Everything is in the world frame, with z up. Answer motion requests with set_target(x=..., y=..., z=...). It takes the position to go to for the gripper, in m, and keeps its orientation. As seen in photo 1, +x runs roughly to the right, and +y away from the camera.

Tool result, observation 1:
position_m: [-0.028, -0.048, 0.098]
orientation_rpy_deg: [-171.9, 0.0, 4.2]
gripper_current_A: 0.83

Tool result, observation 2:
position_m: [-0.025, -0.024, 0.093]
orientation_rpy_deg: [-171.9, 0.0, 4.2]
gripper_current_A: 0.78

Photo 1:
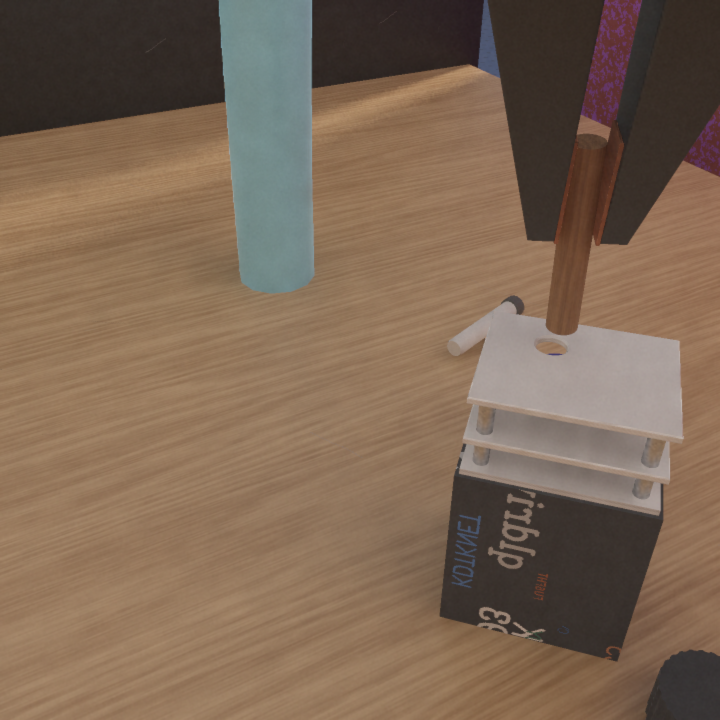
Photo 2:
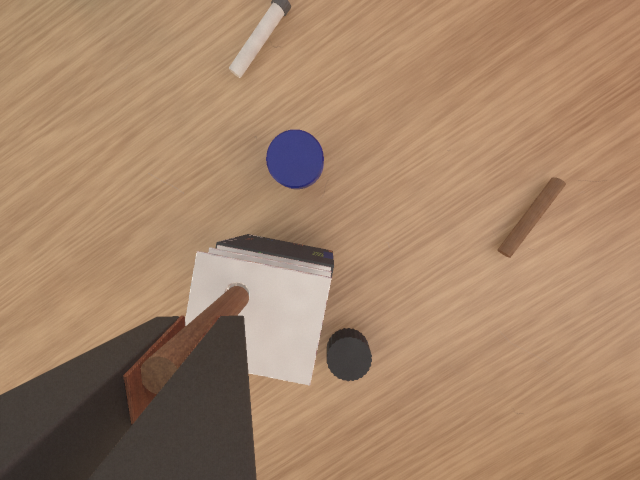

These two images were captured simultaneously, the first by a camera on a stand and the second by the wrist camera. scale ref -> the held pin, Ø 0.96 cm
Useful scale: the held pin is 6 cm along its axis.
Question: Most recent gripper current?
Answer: 0.78 A

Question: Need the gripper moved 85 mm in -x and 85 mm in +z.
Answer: set_target(x=-0.110, y=-0.024, z=0.178)

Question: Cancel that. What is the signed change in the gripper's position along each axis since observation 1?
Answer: [0.003, 0.024, -0.005]

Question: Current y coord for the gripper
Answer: -0.024
